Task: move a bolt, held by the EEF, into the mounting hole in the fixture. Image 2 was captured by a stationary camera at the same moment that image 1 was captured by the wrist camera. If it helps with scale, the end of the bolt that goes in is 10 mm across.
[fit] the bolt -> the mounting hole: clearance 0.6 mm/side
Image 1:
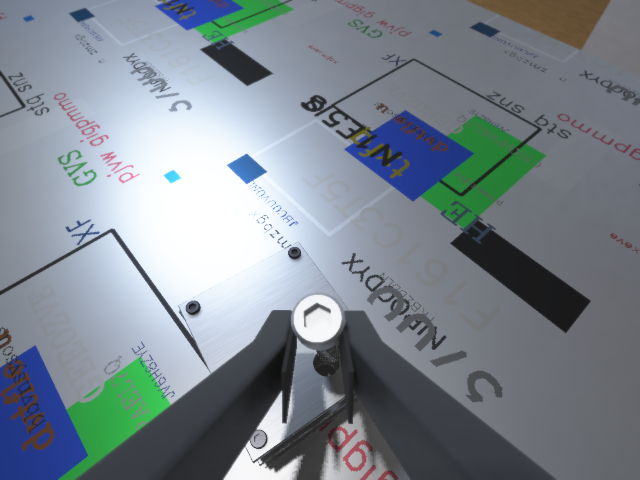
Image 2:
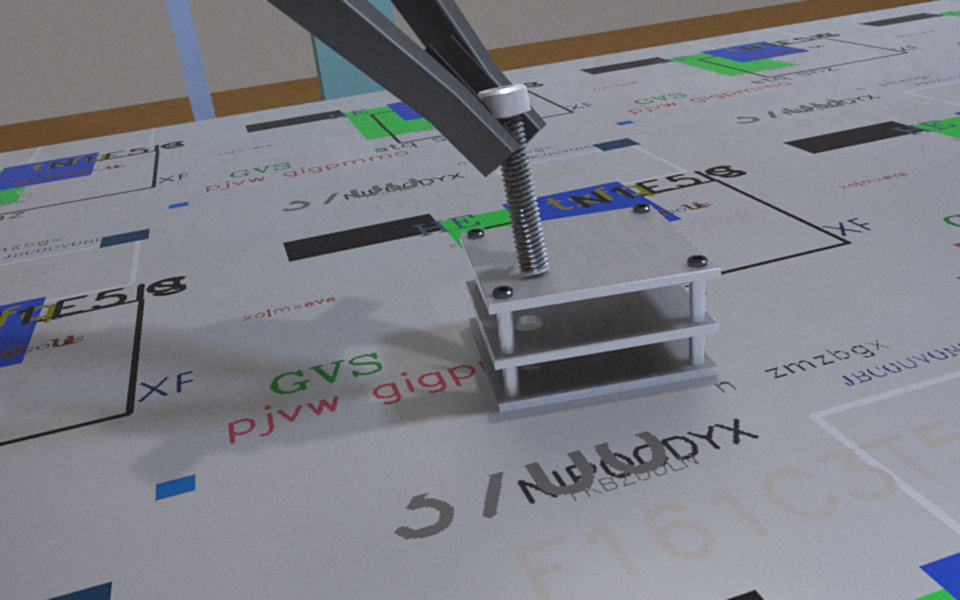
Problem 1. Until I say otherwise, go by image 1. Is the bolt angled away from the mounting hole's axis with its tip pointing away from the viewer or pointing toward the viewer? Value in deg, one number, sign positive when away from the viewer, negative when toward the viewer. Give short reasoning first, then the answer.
Tip at [329, 351]
50 mm back along its center line: [319, 324]
If it were straight, that would be at [334, 301]
The difference has a component of 23.3 px toward the viewer
At about 3.06 px/mm, that's 23.3 / 3.06 = 7.6 mm
Its tail end leans asin(7.6 / 50) = 9° that way, so its tip points away from the viewer
So: 9
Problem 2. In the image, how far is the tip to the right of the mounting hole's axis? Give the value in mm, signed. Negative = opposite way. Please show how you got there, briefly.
Tip at [329, 351], mounting hole at [326, 362]
Gap along the axis ≈ 0.9 mm
Pushed straight in, it lands at [329, 351]
Its miss has a component of 2.3 px to the right
Scale that way ≈ 2.38 px/mm
Offset = 2.3 / 2.38 = 1.0 mm
So: 1.0
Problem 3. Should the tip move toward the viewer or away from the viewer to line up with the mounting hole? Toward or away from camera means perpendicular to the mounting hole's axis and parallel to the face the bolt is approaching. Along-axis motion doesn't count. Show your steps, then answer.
Image 1: tip at [329, 351], mounting hole at [326, 362]
Image 2: tip at [534, 270], mounting hole at [523, 270]
Let g be the gap along the axis, d the offset away from image 1's camera, and s the offset to the right in image 1
s ≈ 1.0 mm
In image 1 it looks 4.7 mm out along the axis: 0.27 g + 0.96 d - 0.01 s = 4.7
In image 2 it looks -0.4 mm out along the axis: 0.92 g - 0.19 d - 0.35 s = -0.4
Solving: g = 0.9 mm, d = 4.7 mm
So: Toward
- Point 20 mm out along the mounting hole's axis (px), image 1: [327, 347]
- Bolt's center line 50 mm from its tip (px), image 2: [505, 115]
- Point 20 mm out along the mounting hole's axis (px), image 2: [518, 212]
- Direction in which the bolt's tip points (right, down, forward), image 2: [0.19, 0.94, 0.29]
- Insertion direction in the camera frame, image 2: [0.10, 0.90, 0.43]
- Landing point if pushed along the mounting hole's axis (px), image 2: [534, 273]
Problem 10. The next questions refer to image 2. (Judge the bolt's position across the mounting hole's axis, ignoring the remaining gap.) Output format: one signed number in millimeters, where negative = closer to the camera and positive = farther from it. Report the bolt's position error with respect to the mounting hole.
-3.0
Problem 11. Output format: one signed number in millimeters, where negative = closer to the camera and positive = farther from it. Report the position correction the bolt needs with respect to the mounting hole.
3.0
